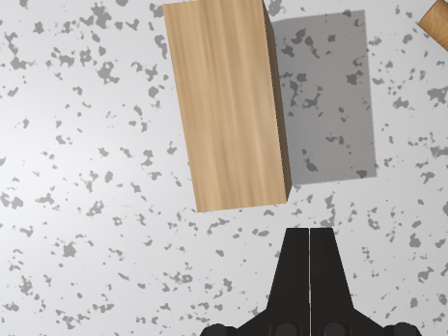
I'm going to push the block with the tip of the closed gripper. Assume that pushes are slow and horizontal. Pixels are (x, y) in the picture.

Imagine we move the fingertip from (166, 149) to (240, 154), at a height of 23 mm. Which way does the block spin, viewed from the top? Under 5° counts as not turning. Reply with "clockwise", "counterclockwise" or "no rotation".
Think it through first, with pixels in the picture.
In the picture, it goes mostly right.
The center of mass is at (239, 112).
The push's line passes below the center of mass.
Pushing right, below the center of mass, turns it counterclockwise.
Answer: counterclockwise
